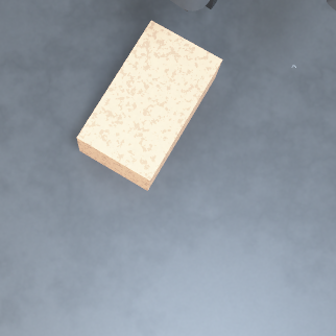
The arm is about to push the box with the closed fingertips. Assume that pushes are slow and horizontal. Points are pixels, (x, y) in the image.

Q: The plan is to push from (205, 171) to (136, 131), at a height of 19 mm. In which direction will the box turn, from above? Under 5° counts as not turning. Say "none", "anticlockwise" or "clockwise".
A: clockwise
